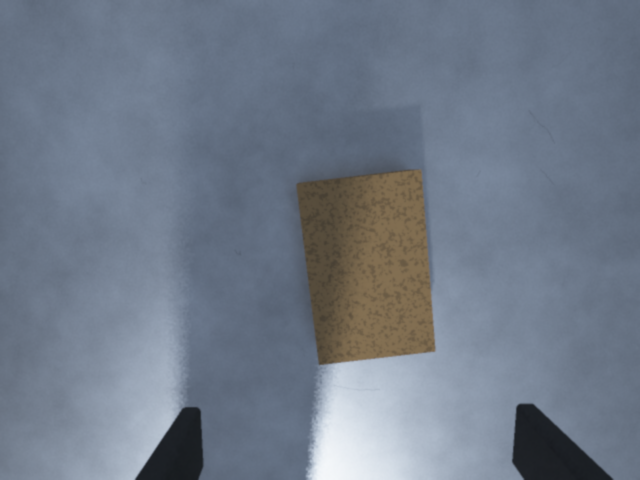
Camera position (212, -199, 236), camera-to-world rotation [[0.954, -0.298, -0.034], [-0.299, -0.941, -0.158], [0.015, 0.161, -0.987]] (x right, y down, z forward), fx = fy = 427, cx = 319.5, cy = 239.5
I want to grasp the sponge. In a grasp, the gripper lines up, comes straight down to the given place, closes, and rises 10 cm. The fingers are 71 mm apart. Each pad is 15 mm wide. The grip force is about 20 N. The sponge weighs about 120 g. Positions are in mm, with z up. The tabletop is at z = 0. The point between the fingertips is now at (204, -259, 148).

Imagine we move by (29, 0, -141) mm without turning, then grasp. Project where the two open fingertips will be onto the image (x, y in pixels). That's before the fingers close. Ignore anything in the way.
(318, 264) and (447, 263)

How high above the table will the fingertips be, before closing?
7 mm

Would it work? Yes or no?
No

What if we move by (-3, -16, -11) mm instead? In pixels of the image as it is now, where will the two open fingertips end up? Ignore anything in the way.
(224, 467) and (498, 464)

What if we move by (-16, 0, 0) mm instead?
(134, 458) and (444, 454)

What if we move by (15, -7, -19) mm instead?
(282, 401) and (540, 399)

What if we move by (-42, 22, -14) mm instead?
(28, 374) and (308, 371)

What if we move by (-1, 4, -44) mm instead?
(230, 344) and (446, 342)
